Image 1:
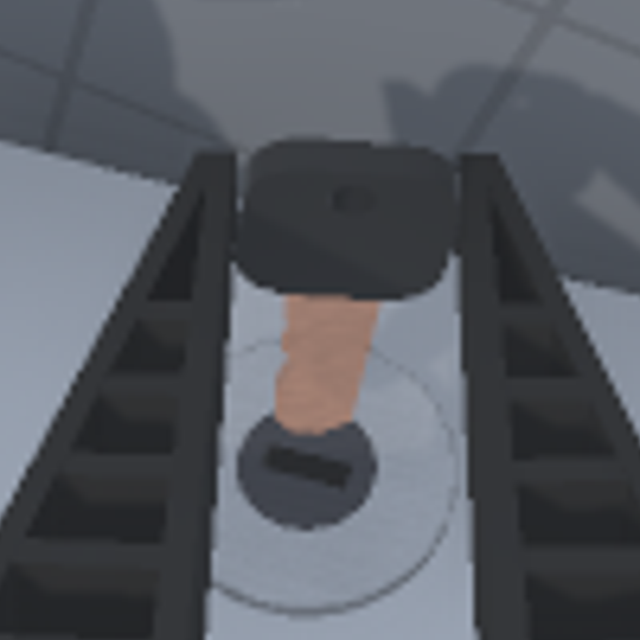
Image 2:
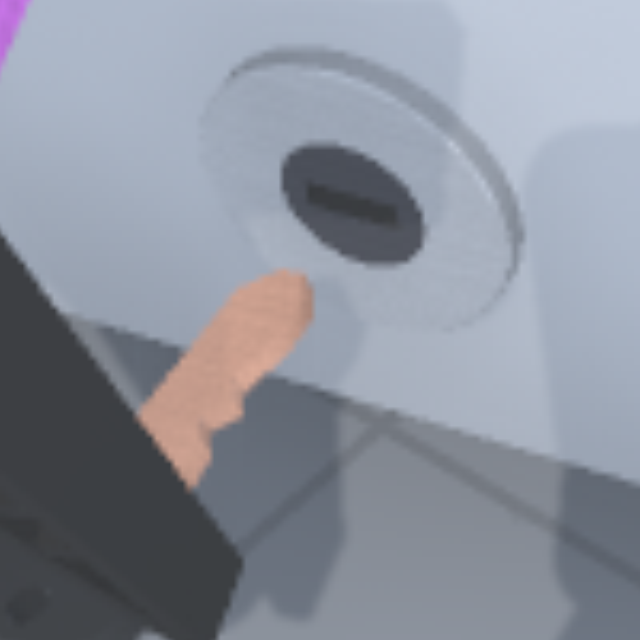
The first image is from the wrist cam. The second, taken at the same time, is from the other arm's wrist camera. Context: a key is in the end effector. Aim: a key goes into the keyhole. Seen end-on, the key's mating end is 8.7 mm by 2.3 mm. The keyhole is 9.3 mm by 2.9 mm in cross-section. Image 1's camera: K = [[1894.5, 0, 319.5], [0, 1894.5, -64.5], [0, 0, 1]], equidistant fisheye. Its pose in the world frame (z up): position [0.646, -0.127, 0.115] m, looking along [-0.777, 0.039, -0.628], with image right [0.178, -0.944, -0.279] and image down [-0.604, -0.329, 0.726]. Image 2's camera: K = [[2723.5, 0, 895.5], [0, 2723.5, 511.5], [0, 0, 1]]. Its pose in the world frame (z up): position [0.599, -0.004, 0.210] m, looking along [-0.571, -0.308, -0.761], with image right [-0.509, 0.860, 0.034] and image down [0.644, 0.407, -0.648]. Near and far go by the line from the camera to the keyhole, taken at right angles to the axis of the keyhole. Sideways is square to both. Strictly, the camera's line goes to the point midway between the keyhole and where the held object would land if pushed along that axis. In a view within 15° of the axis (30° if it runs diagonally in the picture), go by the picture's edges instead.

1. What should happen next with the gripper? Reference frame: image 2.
Tilt the key's tail end 7° nearer to the camera, pivoting on its tip. Turn it 15° clockwise, as seen from its tail end. Then slide it straight in.
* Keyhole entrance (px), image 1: (306, 466)
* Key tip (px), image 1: (304, 422)
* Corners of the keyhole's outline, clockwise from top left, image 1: (267, 443), (353, 465), (345, 489), (259, 467)
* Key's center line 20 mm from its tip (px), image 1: (327, 315)
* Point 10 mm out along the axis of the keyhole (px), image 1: (305, 424)
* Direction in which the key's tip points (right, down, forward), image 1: [-0.11, 0.70, 0.71]
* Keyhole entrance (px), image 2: (352, 205)
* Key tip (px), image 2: (298, 280)
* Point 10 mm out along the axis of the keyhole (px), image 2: (301, 276)
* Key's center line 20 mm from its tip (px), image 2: (173, 441)
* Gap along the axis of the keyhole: 10.7 mm
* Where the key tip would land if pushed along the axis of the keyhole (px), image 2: (352, 204)
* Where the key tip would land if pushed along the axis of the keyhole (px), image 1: (306, 467)
